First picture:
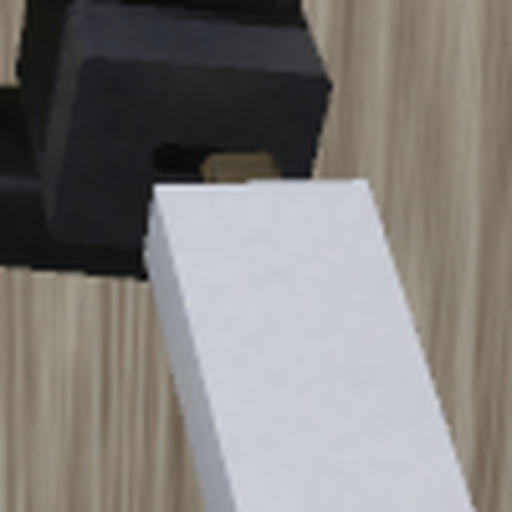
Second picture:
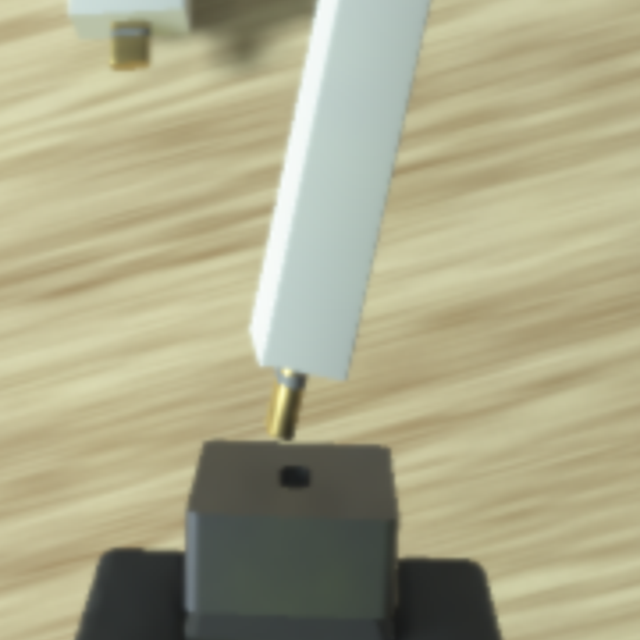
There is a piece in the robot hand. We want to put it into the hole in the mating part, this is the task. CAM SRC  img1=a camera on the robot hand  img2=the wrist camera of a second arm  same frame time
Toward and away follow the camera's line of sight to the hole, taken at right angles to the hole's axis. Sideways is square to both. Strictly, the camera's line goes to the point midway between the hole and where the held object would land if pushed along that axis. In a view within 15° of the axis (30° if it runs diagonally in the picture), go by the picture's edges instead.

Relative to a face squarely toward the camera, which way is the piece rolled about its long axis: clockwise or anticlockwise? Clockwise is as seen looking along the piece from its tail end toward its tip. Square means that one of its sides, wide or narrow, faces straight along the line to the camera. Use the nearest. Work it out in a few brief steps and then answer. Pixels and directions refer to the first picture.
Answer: Across its tip, its midline runs from [202, 164] to [276, 162]
Square to the camera, that would run from [202, 175] to [276, 152]
So it's rolled about 20° clockwise
Answer: clockwise
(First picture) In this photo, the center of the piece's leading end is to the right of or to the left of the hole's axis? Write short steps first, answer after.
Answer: Tip at [239, 163], hole at [189, 160]
Gap along the axis ≈ 2.2 mm
Pushed straight in, it lands at [233, 147]
Its miss has a component of 46.6 px to the right
Scale that way ≈ 16.76 px/mm
Offset = 46.6 / 16.76 = 2.8 mm
Answer: right
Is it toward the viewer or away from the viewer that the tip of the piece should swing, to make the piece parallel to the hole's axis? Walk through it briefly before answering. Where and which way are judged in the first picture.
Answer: If it were straight, the piece would be seen about 29° from end-on
It's seen about 40° from end-on
Its tail end leans 40 - 29 = 11° away from the viewer, so its tip points toward the viewer
Answer: away
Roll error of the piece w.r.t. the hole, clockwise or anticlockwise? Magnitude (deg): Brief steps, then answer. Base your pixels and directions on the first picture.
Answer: Across its tip, its midline runs from [202, 164] to [276, 162]
Matched to the hole, that would run from [202, 162] to [275, 165]
So it's rolled about 5° anticlockwise
Answer: anticlockwise, 5°
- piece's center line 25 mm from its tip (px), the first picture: [319, 447]
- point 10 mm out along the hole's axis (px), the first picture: [213, 240]
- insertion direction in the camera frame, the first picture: [-0.02, -0.60, 0.80]
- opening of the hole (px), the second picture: [294, 476]
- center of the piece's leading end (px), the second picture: [279, 431]
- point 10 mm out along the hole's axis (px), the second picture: [299, 321]
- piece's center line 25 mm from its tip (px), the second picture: [362, 41]
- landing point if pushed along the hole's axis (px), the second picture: [278, 464]
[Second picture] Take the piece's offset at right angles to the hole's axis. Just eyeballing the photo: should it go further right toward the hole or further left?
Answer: It should go further right.
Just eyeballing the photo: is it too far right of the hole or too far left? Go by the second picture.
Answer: It's too far left.
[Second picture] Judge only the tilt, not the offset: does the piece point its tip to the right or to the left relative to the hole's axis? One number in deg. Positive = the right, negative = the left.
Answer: -10
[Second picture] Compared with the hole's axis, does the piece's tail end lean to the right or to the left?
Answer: right
